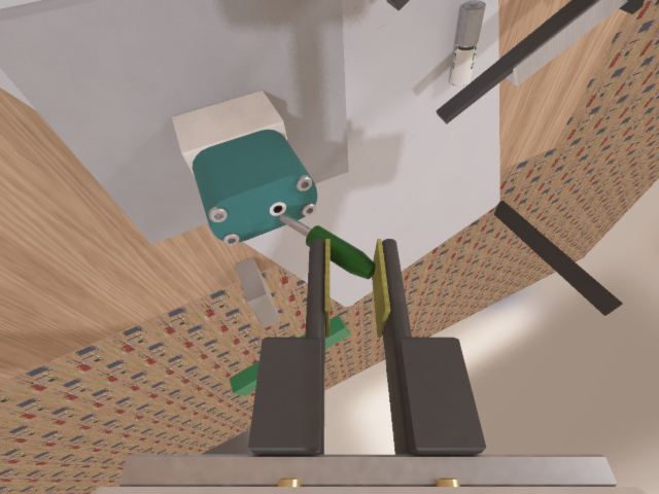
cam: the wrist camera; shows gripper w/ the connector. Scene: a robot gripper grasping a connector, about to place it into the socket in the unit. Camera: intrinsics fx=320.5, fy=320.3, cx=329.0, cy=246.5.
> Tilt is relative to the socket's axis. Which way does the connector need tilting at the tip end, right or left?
Right

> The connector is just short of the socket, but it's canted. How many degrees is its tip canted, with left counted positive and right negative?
+25°

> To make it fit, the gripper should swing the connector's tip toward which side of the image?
Right
